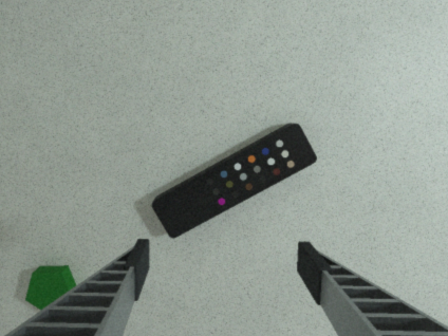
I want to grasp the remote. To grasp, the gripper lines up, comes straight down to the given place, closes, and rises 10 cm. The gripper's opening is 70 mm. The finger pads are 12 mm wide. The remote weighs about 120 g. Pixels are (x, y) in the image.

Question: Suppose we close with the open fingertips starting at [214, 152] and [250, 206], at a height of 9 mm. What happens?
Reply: It's held firmly, and lifts cleanly.
